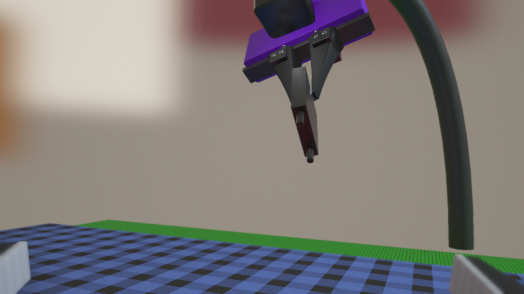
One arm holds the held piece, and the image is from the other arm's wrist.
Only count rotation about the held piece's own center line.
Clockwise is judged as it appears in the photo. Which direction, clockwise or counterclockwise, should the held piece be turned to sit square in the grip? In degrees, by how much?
counterclockwise, 14°
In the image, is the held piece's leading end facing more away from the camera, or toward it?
toward
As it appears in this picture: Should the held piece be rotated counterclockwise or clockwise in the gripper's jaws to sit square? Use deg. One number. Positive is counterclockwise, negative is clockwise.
14
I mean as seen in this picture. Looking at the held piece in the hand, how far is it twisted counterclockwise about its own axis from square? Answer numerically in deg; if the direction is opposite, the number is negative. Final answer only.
-14
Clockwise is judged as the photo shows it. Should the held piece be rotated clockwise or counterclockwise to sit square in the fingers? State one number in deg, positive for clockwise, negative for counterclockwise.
-14
